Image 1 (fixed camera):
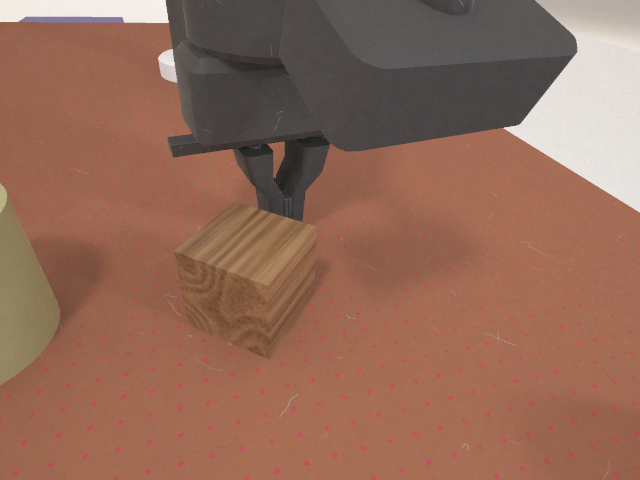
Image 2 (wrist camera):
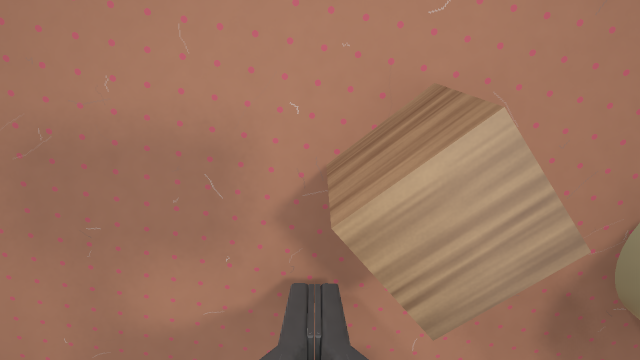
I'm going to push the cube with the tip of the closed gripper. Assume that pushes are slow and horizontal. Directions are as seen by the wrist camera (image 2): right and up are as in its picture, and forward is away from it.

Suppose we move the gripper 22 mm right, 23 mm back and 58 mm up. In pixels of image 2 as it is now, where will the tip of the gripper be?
(390, 137)

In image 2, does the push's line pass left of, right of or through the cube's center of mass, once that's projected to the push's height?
Left of it

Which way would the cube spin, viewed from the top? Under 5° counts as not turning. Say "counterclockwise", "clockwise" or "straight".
clockwise
